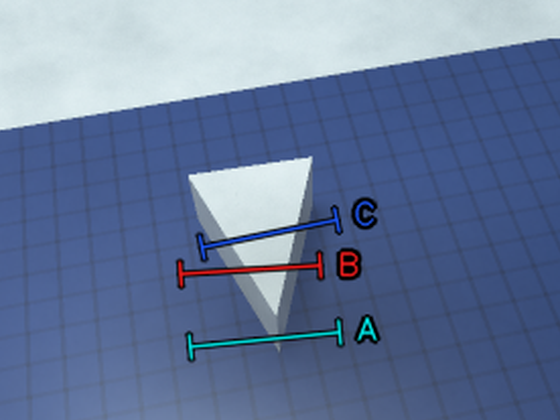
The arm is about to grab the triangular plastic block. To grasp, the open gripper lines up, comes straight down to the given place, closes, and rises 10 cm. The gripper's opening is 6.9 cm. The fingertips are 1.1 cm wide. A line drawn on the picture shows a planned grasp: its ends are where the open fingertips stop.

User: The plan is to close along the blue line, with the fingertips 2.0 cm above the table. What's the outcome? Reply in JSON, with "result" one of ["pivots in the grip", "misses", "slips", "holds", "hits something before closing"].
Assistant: {"result": "holds"}
